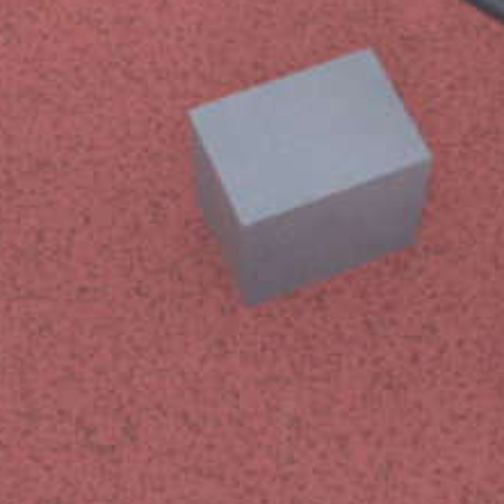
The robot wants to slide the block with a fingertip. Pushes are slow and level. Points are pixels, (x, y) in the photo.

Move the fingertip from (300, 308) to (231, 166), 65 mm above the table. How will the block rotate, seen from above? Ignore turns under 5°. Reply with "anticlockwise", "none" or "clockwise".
clockwise
